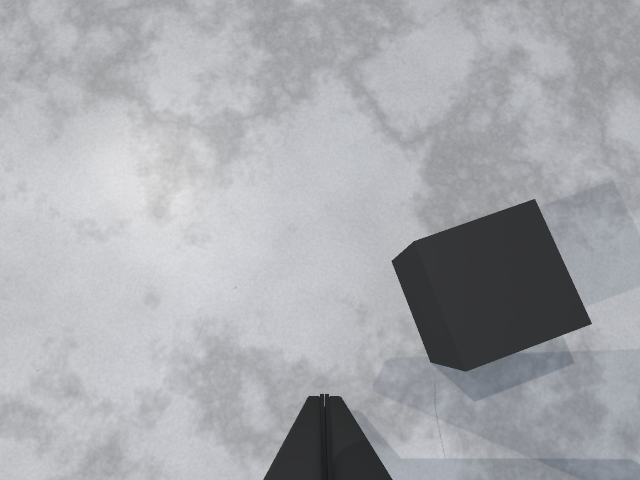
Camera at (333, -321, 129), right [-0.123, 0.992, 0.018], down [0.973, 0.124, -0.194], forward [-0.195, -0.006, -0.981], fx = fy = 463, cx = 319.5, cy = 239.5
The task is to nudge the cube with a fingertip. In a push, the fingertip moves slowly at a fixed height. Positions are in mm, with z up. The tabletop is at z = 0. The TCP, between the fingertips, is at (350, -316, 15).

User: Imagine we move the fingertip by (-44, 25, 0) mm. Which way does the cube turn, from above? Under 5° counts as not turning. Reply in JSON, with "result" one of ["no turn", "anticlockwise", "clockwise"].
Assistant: {"result": "clockwise"}

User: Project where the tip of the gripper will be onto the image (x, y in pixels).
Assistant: (443, 236)

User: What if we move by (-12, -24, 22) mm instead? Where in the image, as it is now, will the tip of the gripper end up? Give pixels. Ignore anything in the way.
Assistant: (210, 345)

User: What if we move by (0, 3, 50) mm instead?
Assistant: (355, 470)
